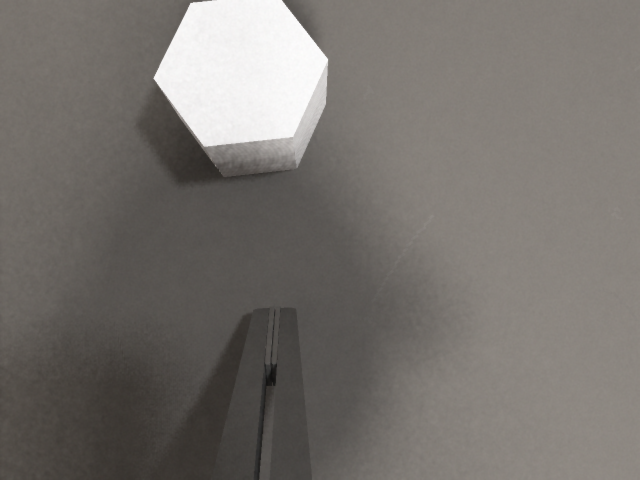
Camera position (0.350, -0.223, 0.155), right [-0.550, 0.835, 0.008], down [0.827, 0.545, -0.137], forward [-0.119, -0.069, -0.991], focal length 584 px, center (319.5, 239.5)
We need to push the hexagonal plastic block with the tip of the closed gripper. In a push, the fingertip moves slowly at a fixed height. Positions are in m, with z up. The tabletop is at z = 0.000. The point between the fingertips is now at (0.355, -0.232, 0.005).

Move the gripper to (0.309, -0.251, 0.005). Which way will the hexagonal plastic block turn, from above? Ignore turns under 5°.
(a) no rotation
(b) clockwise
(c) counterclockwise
c

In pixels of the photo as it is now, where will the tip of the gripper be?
(314, 133)

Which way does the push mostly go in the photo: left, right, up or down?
up
